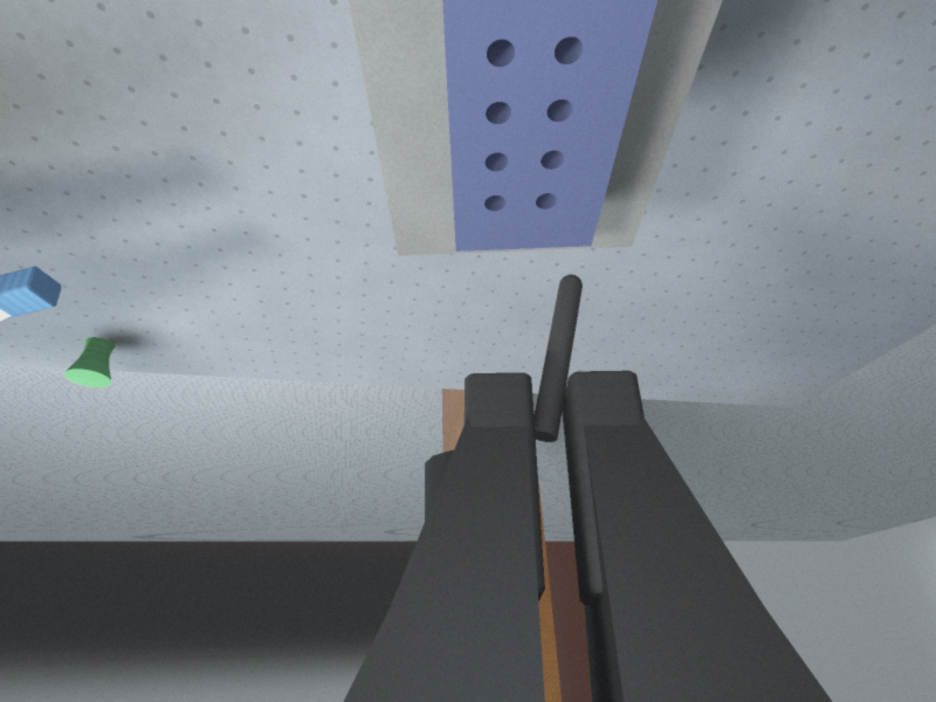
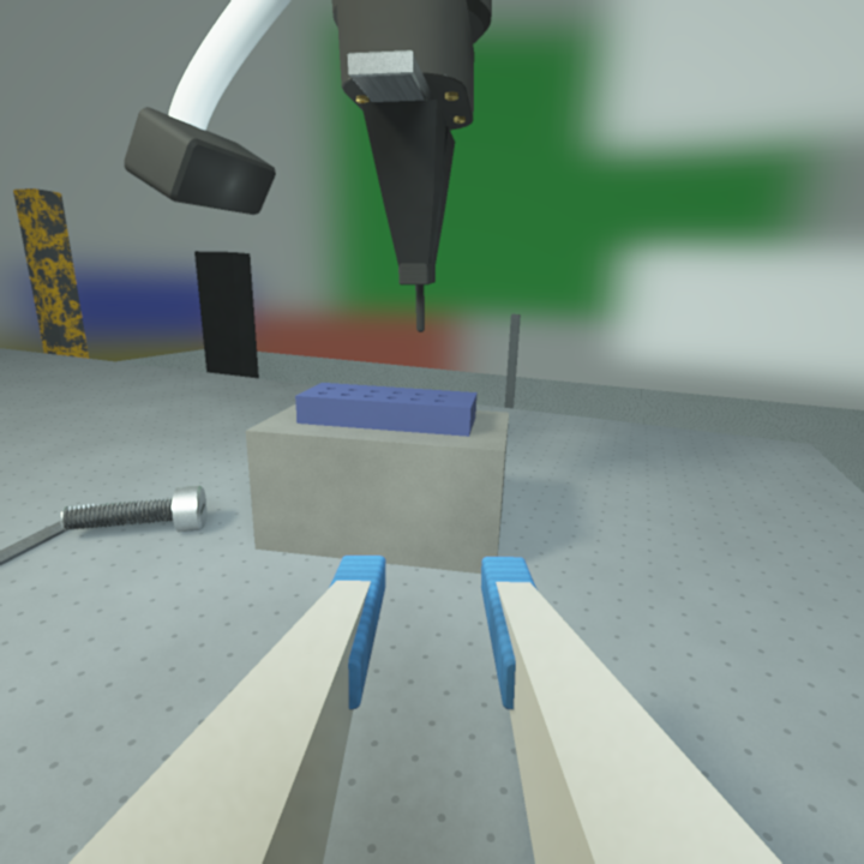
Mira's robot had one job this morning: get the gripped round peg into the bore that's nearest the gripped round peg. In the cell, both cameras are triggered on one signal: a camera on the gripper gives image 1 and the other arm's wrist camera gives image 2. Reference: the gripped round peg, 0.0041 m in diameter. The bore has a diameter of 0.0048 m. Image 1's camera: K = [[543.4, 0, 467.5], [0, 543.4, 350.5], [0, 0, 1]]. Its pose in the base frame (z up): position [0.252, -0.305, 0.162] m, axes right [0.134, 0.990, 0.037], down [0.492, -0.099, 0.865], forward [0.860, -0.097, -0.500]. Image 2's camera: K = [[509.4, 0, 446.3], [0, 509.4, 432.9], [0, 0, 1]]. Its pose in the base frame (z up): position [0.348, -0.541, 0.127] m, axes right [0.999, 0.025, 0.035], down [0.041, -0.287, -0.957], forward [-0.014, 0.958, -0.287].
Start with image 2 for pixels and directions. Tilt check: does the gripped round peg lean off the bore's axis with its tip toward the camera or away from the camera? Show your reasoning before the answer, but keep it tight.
If it were straight, the gripped round peg would be seen about 84° from end-on
It's seen about 69° from end-on
Its back end leans 84 - 69 = 15° toward the camera, so its tip points away from the camera
Final answer: away
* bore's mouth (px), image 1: (552, 160)
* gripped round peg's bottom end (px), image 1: (572, 277)
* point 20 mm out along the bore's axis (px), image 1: (564, 234)
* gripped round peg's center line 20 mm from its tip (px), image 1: (554, 376)
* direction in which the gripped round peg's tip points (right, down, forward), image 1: [0.23, -0.85, 0.47]
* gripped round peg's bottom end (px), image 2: (420, 332)
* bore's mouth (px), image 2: (420, 394)
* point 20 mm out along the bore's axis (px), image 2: (420, 353)
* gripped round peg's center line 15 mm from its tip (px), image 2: (420, 301)
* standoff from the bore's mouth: 30.2 mm
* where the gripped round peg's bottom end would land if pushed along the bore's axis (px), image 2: (419, 394)
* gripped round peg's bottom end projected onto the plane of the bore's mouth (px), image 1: (552, 159)
